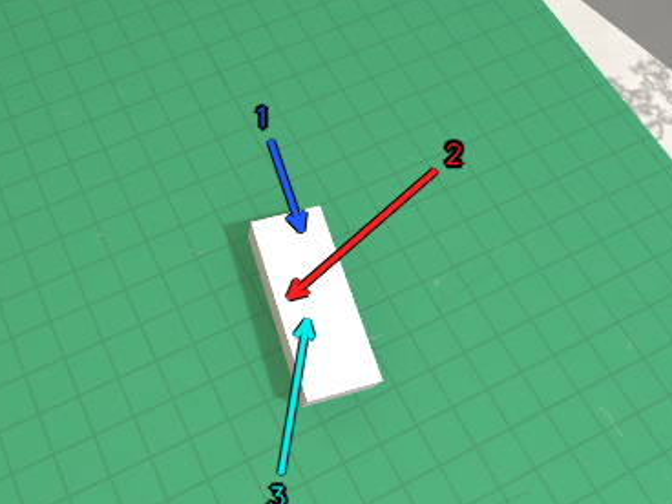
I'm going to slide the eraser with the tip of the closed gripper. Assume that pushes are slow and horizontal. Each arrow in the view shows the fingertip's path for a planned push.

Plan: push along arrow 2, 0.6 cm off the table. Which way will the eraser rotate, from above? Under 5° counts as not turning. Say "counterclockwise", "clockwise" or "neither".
counterclockwise
